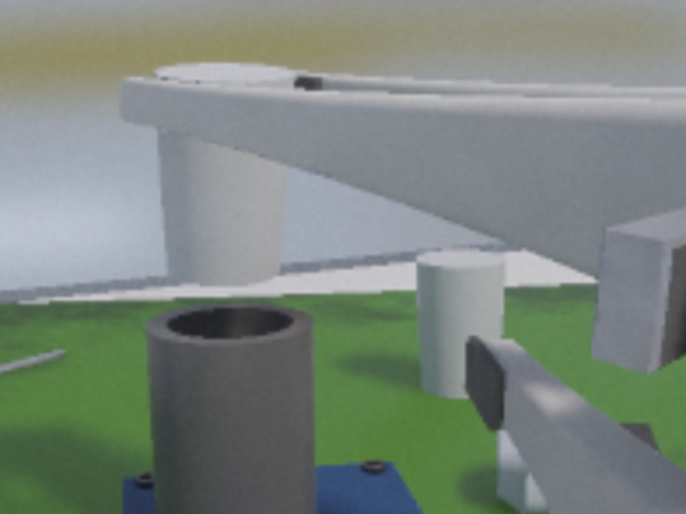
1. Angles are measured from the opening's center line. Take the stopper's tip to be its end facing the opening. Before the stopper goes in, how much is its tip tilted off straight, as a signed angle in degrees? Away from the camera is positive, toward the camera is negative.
+6°

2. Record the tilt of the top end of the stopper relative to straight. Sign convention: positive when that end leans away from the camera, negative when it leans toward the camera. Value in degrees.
-6°

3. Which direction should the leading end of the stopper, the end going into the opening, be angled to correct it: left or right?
right

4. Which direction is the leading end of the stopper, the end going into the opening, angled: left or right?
left
